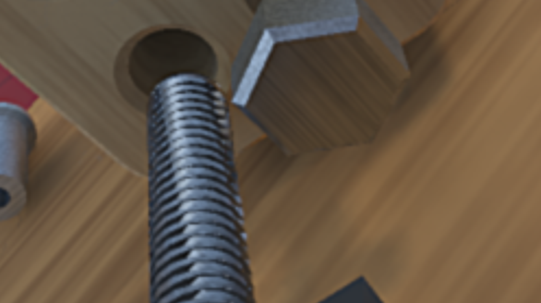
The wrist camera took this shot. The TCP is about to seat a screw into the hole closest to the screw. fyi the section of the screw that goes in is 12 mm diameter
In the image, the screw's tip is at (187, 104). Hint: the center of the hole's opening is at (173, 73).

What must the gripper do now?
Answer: Swing the screw's tail end 3° left, pivoting on its tip. Shift the screw 2.3 mm left and 2.6 mm toward the camera. Then slide it straight in.
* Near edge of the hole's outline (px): (174, 35)
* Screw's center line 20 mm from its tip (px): (194, 190)
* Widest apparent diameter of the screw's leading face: 79 px
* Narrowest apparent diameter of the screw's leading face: 65 px
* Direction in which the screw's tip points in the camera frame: [-0.17, -0.51, 0.85]
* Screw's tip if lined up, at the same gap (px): (172, 89)
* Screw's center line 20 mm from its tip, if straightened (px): (185, 193)
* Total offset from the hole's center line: 3.5 mm
